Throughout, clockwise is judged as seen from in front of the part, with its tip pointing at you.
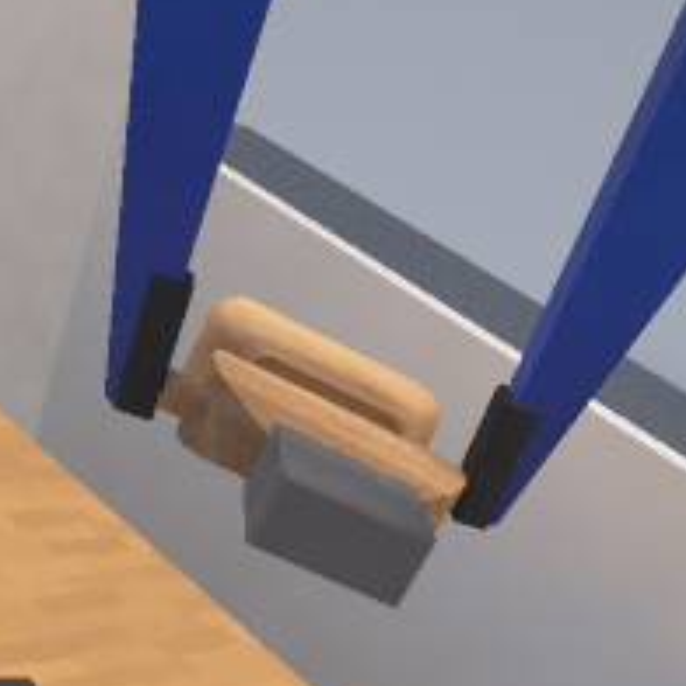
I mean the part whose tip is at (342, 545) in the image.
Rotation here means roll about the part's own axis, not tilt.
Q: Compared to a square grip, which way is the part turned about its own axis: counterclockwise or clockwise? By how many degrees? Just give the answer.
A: Clockwise, 7°
